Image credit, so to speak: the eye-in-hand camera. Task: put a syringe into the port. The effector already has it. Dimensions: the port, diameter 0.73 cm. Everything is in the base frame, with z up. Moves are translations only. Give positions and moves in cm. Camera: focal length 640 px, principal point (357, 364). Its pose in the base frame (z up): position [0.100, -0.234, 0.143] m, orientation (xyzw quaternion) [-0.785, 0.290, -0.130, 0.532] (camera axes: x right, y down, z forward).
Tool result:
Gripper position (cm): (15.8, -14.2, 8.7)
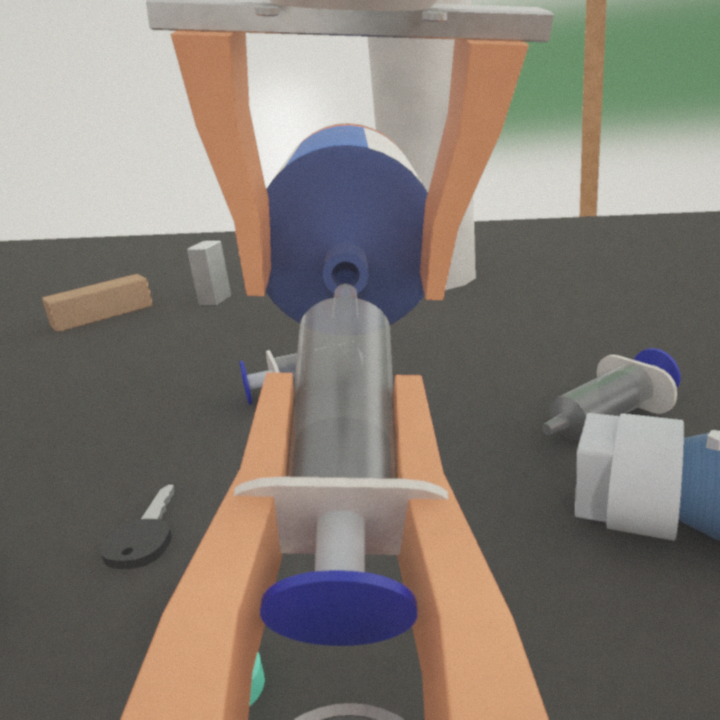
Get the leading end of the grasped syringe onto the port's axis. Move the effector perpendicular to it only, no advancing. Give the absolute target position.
(15.8, -14.2, 8.4)
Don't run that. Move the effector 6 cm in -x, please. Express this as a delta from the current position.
(-6.0, 0.0, 0.0)
